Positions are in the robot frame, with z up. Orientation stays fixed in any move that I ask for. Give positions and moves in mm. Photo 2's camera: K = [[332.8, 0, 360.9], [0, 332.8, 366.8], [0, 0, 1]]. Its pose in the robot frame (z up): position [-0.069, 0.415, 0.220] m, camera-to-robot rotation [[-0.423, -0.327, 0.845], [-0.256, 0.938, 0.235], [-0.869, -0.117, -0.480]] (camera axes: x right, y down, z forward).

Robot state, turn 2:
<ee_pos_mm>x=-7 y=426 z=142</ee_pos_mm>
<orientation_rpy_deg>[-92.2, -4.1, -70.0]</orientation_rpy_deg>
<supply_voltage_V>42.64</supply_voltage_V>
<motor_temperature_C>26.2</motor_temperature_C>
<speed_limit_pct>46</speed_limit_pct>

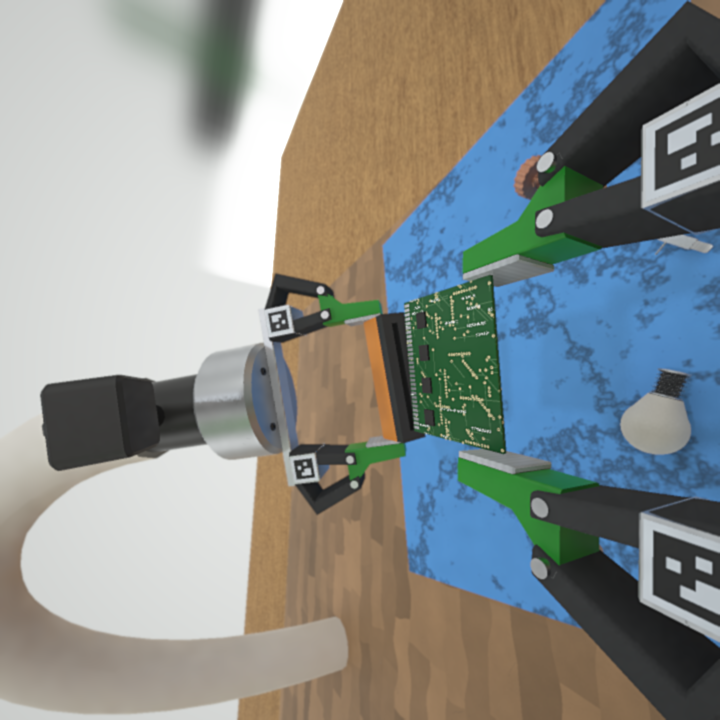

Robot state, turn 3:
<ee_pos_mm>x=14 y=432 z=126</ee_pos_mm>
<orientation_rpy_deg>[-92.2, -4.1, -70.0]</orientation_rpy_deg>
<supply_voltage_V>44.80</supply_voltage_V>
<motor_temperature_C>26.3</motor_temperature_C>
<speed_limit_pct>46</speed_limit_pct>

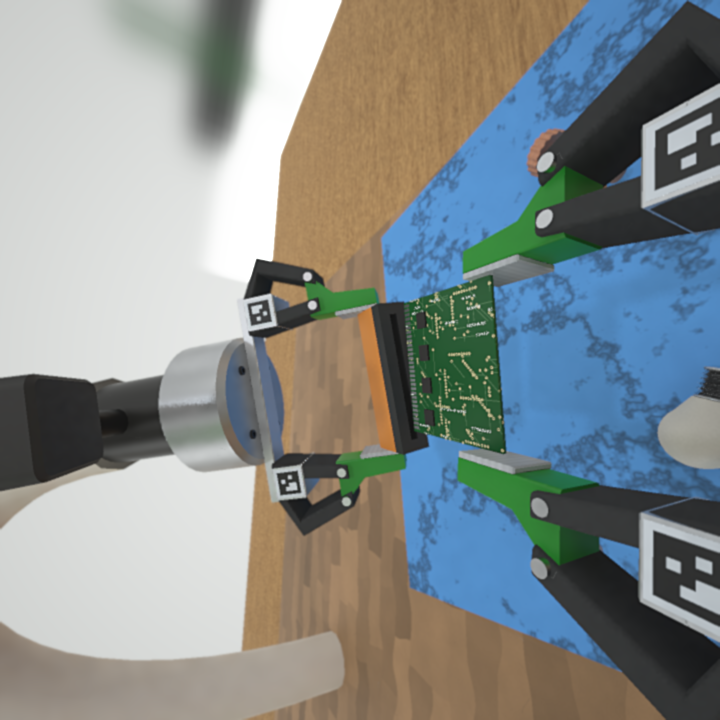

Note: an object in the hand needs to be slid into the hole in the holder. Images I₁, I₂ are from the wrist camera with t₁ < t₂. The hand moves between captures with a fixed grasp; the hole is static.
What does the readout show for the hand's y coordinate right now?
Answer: 432 mm
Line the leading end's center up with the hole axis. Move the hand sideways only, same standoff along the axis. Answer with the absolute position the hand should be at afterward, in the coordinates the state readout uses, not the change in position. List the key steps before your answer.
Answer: Now at x=14 y=432 z=126
Move by x=-2 y=4 z=-1
x: 14 - 2 = 12
y: 432 + 4 = 436
z: 126 - 1 = 125
=> x=12 y=436 z=125
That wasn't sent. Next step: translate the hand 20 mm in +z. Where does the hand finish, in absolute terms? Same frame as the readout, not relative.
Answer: x=14 y=432 z=146
